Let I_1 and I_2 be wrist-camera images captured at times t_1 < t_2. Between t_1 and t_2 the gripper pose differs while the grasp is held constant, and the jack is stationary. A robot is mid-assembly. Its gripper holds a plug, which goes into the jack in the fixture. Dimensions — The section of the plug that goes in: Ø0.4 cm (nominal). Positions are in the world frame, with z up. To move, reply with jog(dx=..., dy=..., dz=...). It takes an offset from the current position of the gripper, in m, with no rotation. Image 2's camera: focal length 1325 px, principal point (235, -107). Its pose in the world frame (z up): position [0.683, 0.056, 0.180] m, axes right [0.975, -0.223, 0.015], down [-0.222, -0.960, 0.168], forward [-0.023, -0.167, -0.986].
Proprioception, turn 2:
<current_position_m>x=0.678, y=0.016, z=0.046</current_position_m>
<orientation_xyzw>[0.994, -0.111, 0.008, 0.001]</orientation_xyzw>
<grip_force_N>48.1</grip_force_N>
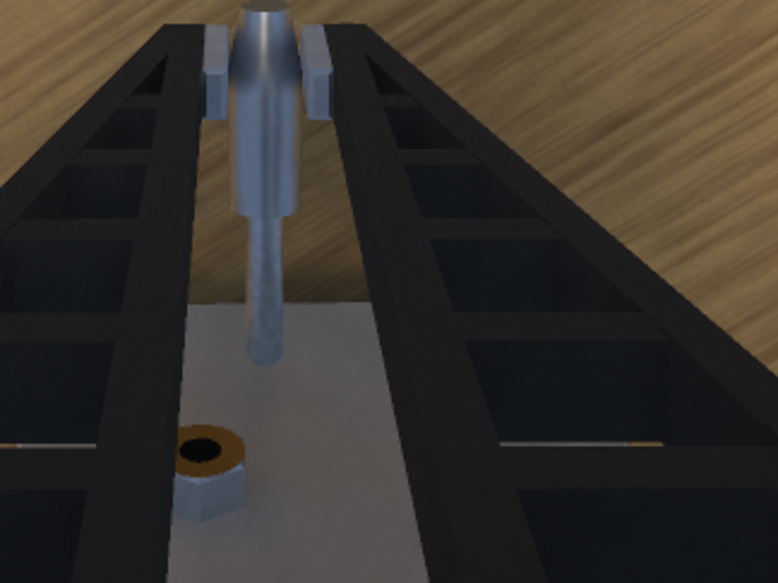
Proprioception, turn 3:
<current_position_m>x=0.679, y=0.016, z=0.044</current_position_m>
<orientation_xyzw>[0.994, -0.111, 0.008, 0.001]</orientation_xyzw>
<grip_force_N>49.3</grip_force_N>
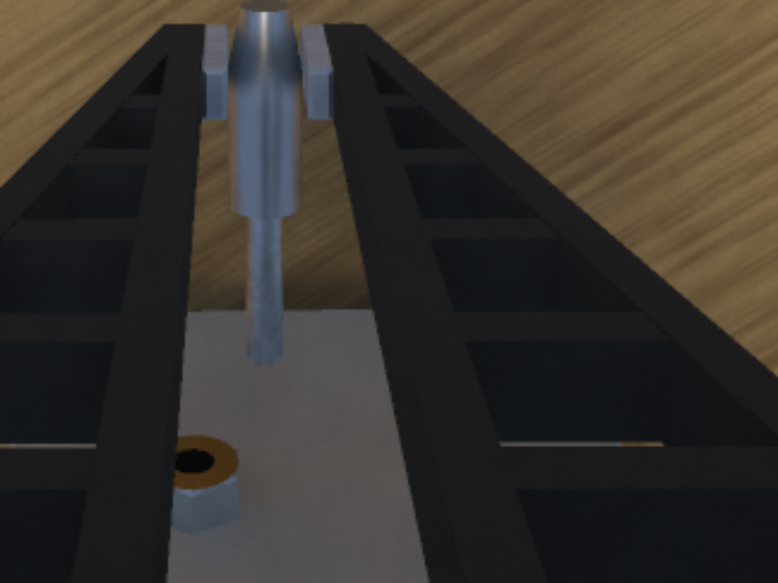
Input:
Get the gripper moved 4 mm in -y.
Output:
jog(dx=0.000, dy=-0.004, dz=0.000)
